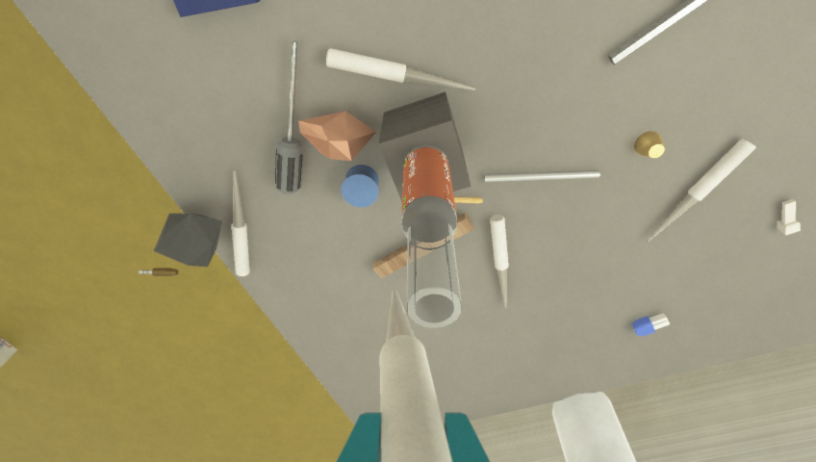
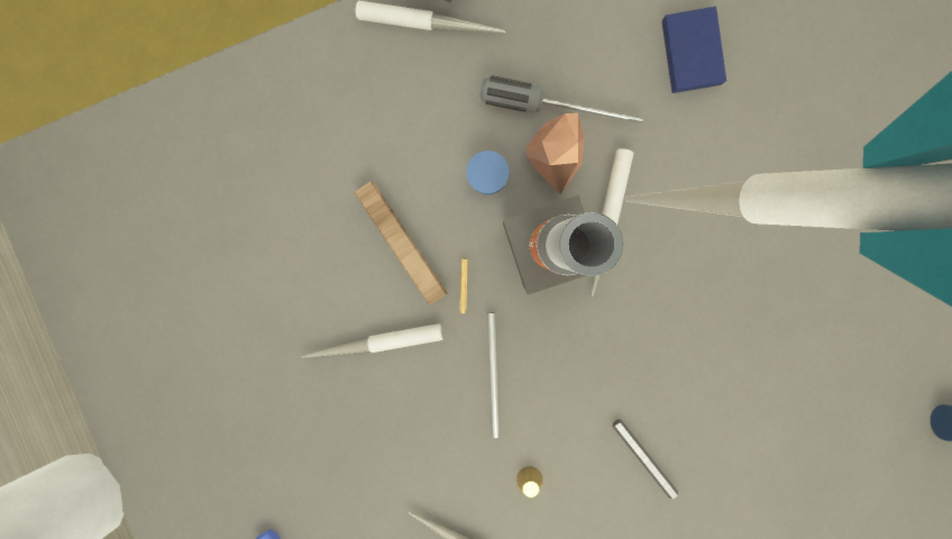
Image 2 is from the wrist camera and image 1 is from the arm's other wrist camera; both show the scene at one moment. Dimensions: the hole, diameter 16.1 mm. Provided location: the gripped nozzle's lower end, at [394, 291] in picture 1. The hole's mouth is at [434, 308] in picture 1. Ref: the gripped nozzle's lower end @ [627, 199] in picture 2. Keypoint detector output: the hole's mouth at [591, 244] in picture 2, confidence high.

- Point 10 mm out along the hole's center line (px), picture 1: [435, 327]
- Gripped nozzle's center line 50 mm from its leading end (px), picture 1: [402, 350]
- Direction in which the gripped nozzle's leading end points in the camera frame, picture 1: [-0.08, -0.19, 0.98]
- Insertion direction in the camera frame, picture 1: [0.00, -0.56, 0.83]
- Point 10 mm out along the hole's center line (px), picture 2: [596, 244]
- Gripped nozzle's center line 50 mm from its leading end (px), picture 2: [746, 198]
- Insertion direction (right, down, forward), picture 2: [0.04, -0.05, 1.00]
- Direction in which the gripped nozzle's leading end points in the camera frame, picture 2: [-0.35, -0.13, 0.93]
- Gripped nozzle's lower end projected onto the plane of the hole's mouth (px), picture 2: [625, 199]
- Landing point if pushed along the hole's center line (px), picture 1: [394, 287]

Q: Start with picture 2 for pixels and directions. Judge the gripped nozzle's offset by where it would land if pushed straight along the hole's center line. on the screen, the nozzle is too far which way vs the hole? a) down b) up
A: b

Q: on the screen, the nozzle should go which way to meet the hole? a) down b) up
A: a

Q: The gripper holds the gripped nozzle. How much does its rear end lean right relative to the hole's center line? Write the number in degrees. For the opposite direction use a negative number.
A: 23

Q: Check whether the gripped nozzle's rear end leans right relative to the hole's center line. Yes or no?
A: Yes

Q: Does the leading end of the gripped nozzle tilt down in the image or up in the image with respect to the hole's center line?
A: Up

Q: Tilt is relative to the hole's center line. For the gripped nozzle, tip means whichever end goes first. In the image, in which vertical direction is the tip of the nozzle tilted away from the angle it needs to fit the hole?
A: Up

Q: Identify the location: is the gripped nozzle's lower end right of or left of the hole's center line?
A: Right

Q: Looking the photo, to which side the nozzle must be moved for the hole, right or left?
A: Left

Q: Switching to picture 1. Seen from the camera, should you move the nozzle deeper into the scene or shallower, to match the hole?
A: Deeper

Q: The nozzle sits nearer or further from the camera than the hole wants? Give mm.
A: Nearer, 12 mm.

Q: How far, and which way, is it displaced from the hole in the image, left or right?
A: 16 mm left

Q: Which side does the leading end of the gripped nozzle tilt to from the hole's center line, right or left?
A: Left

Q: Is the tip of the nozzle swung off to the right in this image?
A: No.

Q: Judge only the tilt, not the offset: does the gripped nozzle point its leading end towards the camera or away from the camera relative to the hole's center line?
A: Away

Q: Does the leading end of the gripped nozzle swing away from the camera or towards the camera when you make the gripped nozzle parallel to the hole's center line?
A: Towards
